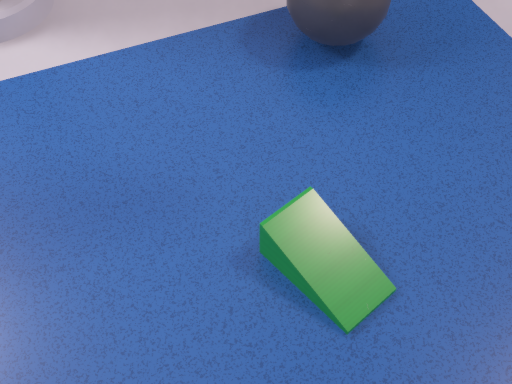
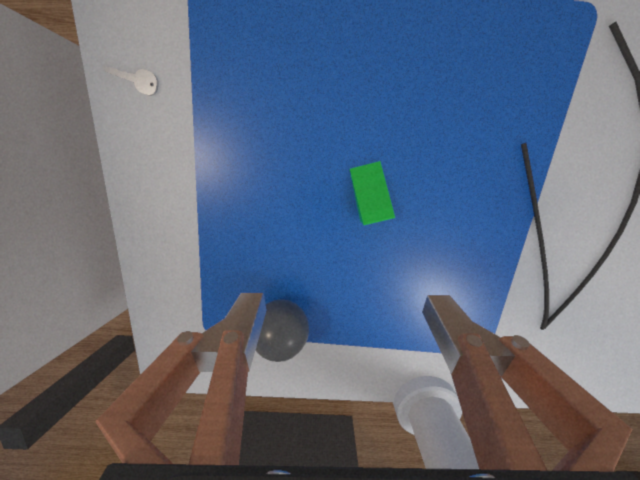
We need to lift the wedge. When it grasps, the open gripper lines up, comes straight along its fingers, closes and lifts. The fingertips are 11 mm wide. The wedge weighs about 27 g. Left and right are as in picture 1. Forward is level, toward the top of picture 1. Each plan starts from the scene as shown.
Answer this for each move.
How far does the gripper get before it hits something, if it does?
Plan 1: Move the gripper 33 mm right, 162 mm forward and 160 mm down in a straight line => About 177 mm
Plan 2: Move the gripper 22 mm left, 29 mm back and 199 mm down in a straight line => About 161 mm
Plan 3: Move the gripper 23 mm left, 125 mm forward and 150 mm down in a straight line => About 158 mm
